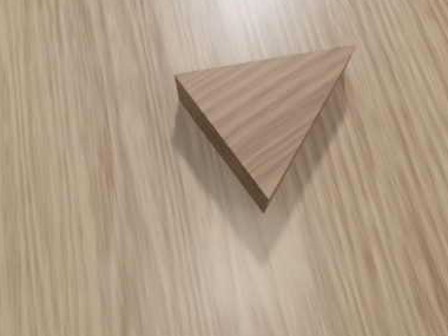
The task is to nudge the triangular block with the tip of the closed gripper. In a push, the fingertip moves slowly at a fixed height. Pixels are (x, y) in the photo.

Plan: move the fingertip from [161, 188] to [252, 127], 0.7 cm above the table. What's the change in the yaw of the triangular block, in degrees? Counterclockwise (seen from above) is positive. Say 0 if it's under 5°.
0

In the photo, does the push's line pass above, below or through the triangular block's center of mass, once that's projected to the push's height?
Through it

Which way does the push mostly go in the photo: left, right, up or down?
right
